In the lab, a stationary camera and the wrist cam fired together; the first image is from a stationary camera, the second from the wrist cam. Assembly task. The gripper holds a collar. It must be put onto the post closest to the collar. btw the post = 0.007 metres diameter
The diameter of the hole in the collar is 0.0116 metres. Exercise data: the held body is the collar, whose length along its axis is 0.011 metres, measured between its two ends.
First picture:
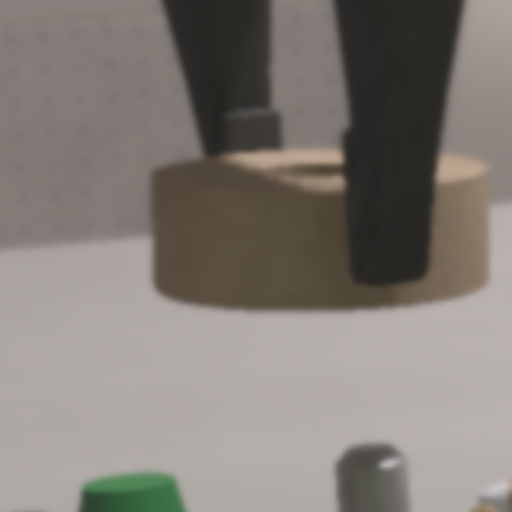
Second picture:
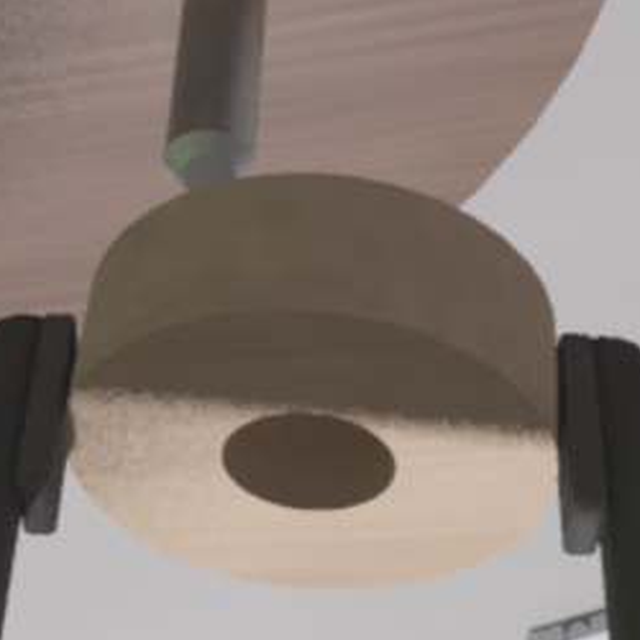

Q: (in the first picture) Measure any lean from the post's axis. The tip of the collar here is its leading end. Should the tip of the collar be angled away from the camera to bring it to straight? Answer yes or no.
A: no
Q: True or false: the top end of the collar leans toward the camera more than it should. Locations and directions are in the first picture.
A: True
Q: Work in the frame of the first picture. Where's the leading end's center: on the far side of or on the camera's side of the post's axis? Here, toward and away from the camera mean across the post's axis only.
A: Far side
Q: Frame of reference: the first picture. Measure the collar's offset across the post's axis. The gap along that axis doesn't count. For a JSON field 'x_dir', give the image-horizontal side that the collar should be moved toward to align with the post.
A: right
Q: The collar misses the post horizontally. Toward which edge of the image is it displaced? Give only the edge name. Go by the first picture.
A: left
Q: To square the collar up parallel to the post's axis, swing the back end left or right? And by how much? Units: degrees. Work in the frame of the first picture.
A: Left, 3°
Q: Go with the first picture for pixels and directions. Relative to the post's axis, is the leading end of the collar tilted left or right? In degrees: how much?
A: Left, 3°
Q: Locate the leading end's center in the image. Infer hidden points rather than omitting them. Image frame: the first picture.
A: (322, 284)
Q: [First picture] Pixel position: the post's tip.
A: (370, 446)
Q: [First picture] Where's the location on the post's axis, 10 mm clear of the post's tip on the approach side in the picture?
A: (363, 343)
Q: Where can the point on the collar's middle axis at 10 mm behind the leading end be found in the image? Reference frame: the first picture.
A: (320, 183)
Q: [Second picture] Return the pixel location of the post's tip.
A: (208, 176)
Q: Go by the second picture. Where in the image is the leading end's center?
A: (321, 327)
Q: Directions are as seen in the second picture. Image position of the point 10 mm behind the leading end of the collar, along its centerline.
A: (310, 446)
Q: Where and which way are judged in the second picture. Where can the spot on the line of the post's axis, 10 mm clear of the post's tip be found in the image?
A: (198, 274)
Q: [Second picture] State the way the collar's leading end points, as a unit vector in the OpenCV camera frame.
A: [0.08, -0.74, 0.66]
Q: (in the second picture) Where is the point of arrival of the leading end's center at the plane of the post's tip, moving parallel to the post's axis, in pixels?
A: (326, 176)
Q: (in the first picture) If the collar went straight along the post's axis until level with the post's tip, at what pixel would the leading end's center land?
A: (332, 434)
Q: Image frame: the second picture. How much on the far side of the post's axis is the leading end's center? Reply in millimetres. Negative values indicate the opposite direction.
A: -0.8
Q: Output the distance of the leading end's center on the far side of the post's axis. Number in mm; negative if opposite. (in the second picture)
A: -0.8
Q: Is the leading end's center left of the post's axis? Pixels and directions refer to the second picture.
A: No
